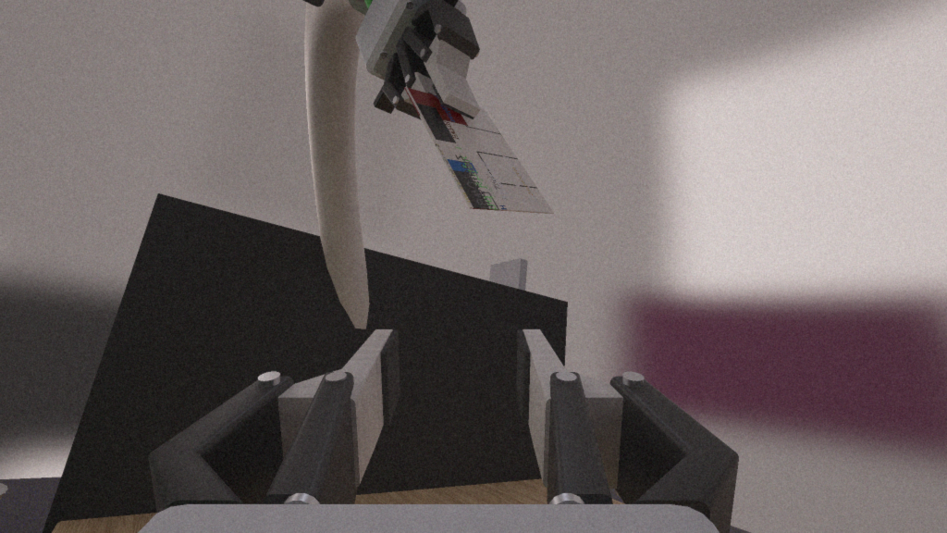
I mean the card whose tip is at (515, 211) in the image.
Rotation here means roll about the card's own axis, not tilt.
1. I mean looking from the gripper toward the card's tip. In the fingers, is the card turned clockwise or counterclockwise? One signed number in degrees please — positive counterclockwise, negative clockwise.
-8
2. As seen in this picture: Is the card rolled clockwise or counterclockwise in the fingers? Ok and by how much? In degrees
Counterclockwise, 8 degrees
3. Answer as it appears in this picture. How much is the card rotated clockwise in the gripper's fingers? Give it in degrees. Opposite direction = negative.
-8
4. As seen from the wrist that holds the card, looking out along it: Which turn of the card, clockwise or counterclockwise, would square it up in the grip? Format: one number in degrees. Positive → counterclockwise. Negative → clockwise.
8
